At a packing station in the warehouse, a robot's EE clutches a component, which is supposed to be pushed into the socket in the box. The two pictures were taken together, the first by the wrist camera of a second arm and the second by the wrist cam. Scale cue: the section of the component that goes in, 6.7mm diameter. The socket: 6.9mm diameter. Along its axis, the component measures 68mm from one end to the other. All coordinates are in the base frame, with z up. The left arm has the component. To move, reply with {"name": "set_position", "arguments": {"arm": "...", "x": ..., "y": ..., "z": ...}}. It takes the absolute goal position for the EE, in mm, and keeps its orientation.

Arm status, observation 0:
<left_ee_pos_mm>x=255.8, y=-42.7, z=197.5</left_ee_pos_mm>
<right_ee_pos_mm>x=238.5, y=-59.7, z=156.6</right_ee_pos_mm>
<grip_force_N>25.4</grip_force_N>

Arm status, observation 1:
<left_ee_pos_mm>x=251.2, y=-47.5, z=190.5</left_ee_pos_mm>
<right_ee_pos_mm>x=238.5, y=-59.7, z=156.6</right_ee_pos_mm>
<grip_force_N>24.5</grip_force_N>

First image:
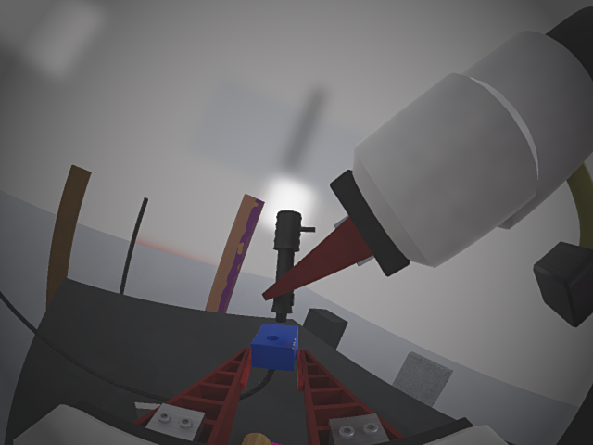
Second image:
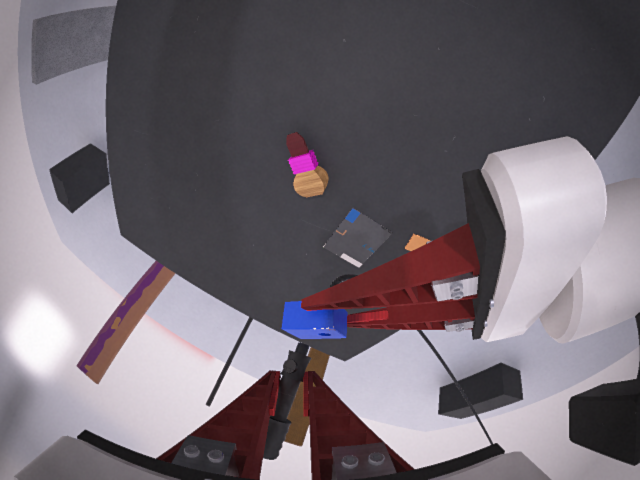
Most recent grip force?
24.5 N
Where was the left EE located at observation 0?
x=255.8, y=-42.7, z=197.5
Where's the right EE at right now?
x=238.5, y=-59.7, z=156.6
